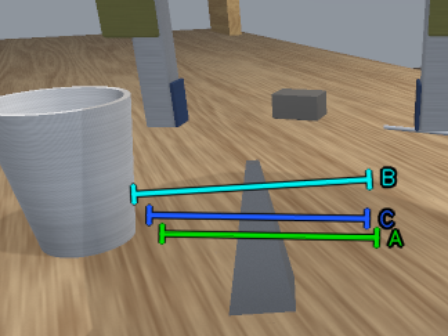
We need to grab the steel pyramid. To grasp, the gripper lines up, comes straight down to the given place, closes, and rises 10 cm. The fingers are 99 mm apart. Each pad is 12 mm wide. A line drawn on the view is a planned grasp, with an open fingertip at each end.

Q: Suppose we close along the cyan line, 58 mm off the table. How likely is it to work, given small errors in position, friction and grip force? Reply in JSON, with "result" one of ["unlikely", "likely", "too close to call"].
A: {"result": "likely"}
